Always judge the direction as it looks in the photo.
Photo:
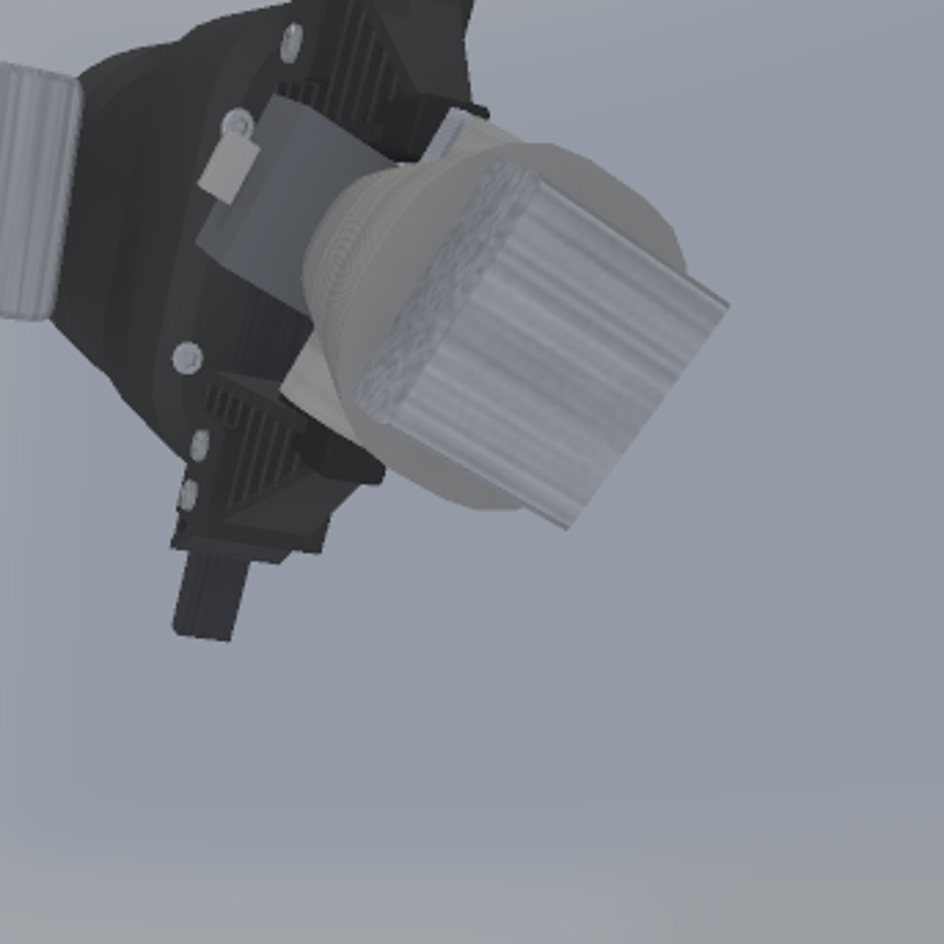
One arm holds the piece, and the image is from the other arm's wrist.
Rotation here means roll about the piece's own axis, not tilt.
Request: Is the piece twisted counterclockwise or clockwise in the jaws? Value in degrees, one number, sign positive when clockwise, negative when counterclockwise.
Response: 17.0

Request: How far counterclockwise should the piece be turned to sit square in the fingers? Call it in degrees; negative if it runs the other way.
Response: 17.0
